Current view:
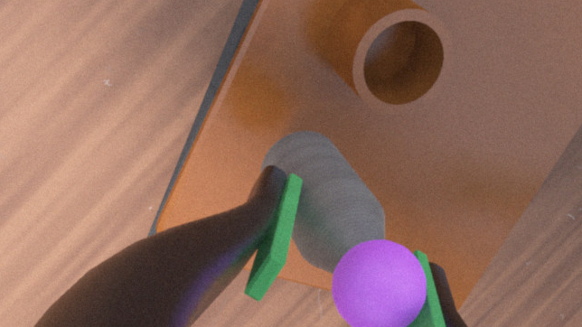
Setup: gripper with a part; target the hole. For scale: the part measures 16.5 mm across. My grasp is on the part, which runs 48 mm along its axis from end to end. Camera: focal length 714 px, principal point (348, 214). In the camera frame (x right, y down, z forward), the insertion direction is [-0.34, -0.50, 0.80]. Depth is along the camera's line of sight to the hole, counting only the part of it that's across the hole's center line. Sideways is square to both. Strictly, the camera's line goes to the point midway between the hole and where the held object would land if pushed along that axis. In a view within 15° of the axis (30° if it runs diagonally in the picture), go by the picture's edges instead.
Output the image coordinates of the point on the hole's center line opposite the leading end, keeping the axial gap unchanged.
(406, 65)

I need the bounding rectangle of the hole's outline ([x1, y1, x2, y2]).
[363, 20, 443, 104]

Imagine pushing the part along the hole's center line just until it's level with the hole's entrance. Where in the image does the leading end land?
(298, 165)

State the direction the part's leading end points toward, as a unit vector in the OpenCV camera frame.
[-0.36, -0.51, 0.78]

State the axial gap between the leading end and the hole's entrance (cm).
0.08 cm

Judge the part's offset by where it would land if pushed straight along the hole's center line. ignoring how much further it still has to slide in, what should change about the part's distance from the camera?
make it closer

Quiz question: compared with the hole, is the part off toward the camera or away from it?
Away from it

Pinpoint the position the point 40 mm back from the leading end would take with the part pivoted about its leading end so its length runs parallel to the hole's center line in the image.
(372, 281)

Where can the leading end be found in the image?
(299, 167)

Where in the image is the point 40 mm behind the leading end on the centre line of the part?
(376, 283)

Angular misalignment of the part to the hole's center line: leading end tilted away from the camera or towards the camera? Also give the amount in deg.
towards, 1°

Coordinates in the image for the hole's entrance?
(404, 63)

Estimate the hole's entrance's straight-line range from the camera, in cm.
14.4 cm

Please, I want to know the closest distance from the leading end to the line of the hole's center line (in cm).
2.92 cm
